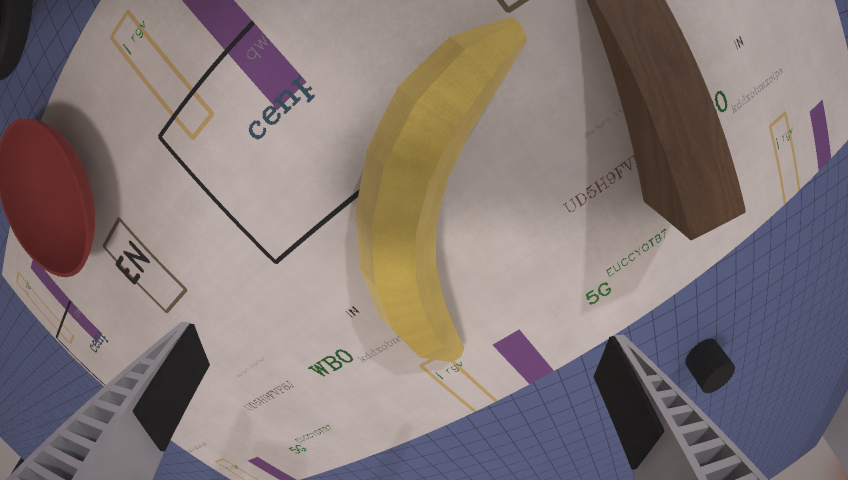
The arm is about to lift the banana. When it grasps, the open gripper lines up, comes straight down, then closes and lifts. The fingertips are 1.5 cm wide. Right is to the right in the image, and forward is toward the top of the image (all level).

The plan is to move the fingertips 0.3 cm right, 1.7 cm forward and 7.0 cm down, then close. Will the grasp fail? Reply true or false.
true

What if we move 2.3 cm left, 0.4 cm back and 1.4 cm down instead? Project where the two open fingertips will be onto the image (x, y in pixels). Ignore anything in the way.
[168, 318] and [506, 337]

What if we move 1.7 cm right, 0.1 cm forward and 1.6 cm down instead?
[275, 310] and [631, 314]

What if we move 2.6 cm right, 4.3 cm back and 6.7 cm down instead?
[347, 319] and [575, 321]

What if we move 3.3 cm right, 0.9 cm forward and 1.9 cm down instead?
[326, 281] and [675, 283]

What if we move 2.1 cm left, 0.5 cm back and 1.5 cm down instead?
[176, 321] and [513, 340]

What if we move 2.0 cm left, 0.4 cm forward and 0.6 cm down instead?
[154, 315] and [527, 336]

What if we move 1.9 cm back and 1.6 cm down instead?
[241, 355] and [568, 365]
